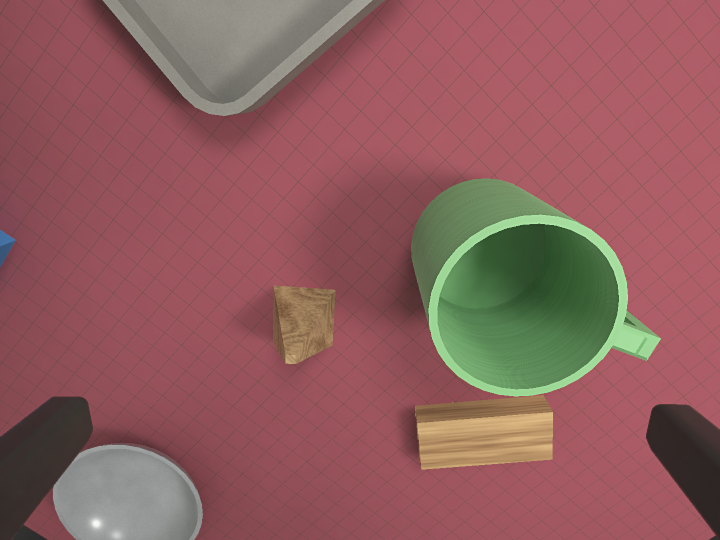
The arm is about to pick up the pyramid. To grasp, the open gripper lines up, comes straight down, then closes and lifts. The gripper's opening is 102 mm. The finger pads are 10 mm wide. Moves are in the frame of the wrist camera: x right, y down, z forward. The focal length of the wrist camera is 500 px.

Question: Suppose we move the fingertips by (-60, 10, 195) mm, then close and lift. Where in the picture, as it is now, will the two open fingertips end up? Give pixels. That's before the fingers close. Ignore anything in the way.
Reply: (169, 333) and (347, 335)

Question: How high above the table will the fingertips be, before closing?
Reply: 22 mm

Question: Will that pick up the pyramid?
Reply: Yes

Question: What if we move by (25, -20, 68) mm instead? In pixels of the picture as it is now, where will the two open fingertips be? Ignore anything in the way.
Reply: (283, 292) and (603, 295)
